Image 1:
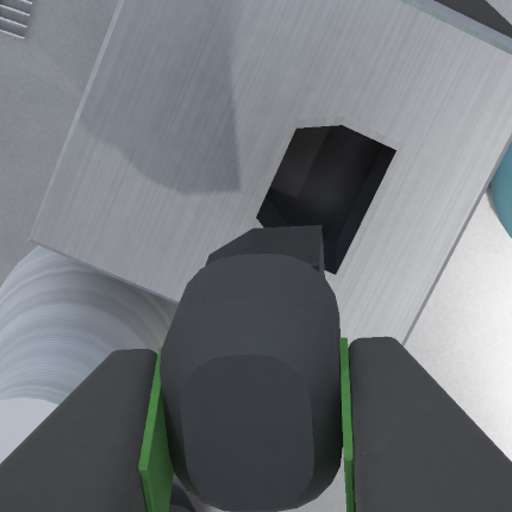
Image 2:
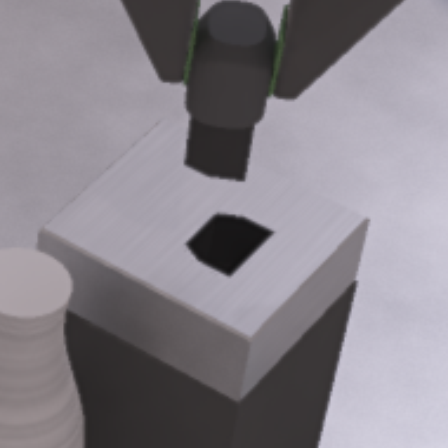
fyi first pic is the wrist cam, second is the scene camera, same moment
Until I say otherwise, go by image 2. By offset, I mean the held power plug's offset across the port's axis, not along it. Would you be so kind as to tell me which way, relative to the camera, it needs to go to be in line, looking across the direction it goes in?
Away from the camera
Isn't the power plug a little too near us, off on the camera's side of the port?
Yes
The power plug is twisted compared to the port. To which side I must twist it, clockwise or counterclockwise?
Clockwise
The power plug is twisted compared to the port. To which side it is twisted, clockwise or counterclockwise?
Counterclockwise
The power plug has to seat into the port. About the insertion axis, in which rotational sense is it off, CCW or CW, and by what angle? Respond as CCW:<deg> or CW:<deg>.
CCW:28
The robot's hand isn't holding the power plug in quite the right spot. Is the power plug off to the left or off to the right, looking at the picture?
It's off to the left.
